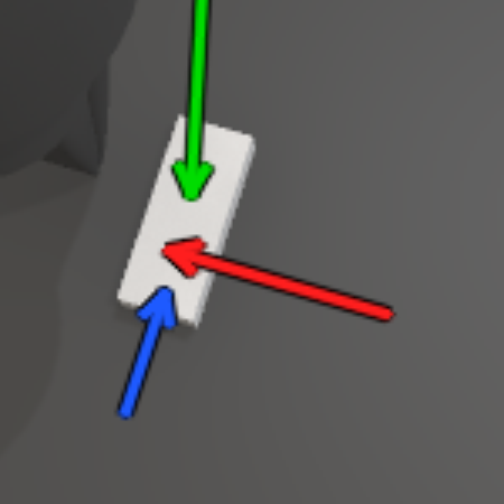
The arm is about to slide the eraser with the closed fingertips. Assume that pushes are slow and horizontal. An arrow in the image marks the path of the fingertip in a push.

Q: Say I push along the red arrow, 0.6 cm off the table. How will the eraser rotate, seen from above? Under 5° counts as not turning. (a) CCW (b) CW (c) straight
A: b

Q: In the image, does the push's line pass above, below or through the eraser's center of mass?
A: Below it

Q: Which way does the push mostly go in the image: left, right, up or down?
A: left

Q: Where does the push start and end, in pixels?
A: From (387, 314) to (169, 250)
